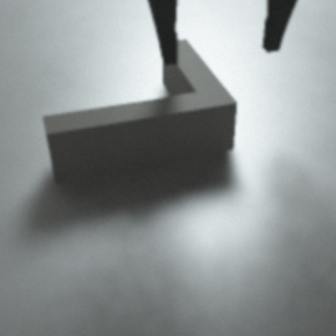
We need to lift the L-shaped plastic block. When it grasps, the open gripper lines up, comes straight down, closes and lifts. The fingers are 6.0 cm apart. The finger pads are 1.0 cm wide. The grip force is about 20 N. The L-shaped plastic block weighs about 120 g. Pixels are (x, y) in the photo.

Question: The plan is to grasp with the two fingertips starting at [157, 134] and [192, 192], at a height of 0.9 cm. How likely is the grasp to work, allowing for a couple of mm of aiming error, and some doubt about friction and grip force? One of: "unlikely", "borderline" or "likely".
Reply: borderline
